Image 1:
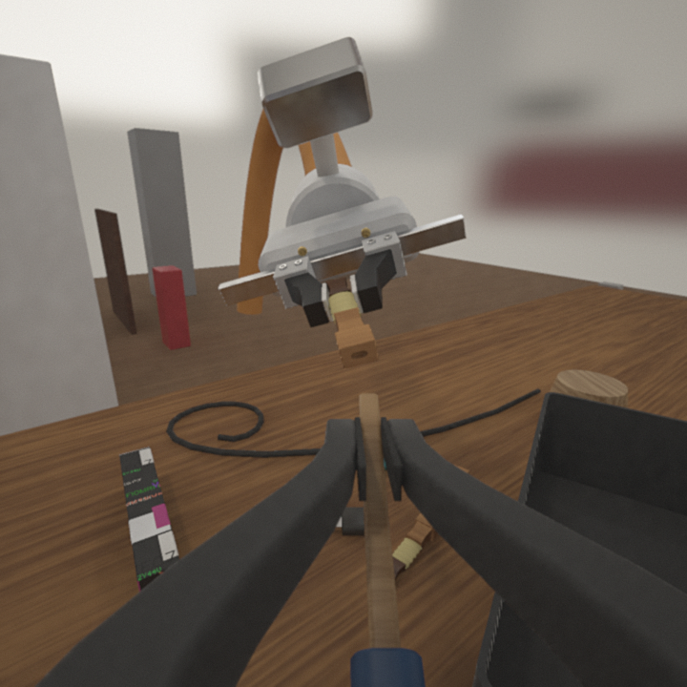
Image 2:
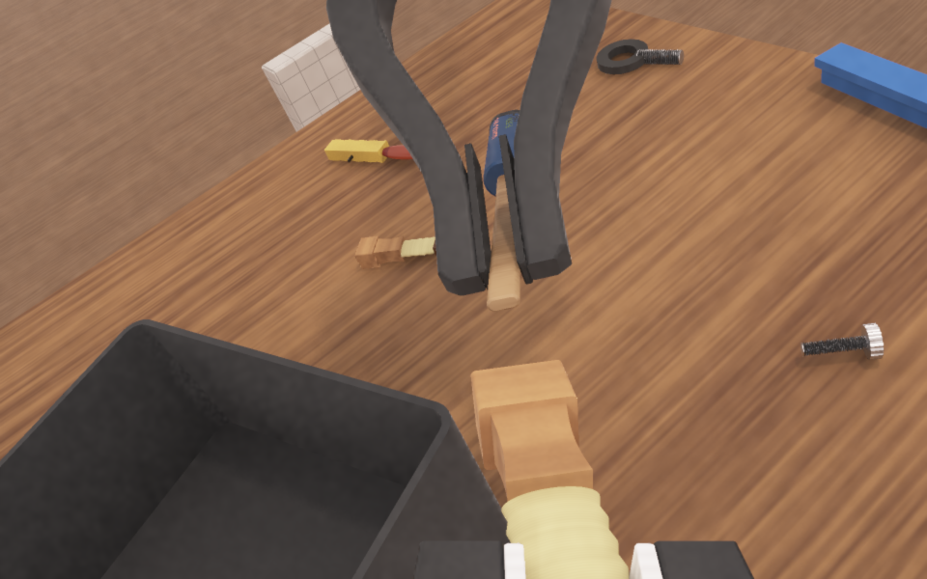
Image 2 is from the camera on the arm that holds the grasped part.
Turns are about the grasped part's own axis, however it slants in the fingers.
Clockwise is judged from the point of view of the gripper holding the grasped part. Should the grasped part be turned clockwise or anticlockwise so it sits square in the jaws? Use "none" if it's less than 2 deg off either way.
Clockwise
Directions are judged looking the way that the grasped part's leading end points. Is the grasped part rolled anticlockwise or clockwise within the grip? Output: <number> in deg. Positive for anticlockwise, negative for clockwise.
5.3
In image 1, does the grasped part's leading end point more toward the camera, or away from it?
Toward
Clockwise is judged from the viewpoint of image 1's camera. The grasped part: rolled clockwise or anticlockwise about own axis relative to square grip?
Clockwise
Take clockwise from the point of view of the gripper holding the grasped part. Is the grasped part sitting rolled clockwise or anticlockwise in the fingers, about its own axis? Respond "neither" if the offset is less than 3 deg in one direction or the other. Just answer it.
Anticlockwise
